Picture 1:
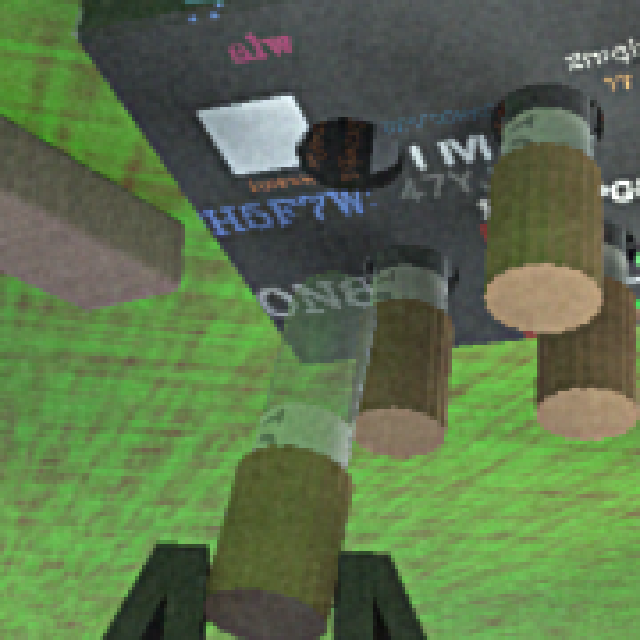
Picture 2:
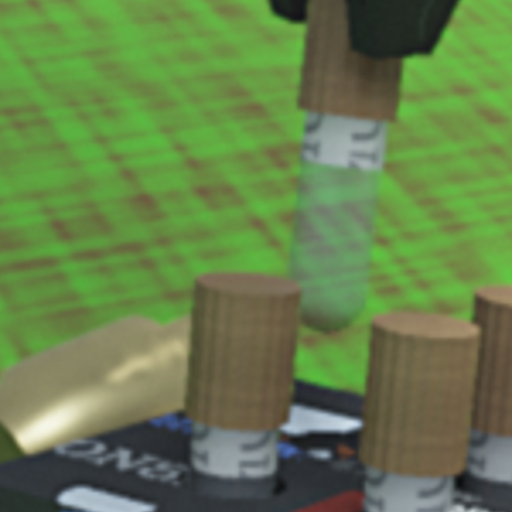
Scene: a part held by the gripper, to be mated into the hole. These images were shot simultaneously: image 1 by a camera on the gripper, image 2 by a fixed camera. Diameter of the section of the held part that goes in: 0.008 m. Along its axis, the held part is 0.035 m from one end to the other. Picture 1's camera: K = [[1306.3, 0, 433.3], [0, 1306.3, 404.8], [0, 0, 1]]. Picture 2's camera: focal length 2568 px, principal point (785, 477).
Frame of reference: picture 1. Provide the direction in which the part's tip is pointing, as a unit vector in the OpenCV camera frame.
[0.13, -0.80, 0.58]
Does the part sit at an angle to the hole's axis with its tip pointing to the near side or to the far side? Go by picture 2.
Near side
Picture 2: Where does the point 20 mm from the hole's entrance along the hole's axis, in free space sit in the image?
(357, 255)
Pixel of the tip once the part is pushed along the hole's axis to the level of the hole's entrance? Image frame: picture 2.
(311, 448)
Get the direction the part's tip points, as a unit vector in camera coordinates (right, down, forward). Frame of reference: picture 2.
[-0.14, 0.98, 0.16]
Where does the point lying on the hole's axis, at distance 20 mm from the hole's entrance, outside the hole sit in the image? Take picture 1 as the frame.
(328, 328)
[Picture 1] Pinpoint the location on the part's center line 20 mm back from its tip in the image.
(299, 460)
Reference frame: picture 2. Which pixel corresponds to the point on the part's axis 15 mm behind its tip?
(339, 183)
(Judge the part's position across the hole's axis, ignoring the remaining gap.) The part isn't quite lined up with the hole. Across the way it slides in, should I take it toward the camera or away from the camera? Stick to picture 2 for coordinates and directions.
away
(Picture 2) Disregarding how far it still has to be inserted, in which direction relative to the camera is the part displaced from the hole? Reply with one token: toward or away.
toward
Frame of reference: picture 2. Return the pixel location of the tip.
(322, 330)
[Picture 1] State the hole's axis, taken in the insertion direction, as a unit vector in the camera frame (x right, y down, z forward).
[0.06, -0.86, 0.51]
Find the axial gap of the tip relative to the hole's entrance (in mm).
12.4
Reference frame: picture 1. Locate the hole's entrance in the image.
(350, 156)
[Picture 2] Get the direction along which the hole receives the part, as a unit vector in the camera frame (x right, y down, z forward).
[-0.14, 0.95, 0.27]
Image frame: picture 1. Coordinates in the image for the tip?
(339, 284)
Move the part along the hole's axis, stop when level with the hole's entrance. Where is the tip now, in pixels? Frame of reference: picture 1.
(352, 182)
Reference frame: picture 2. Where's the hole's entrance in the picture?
(339, 444)
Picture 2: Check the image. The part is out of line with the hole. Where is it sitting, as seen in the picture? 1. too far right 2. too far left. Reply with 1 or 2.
2
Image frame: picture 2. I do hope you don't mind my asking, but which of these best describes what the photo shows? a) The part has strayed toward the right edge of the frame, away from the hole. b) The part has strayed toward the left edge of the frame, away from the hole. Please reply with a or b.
b
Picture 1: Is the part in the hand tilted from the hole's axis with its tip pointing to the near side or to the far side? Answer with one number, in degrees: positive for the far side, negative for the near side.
5
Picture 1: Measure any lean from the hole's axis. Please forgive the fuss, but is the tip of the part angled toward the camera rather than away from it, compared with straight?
No
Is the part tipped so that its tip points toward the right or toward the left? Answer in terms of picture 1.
Its tip points toward the right.
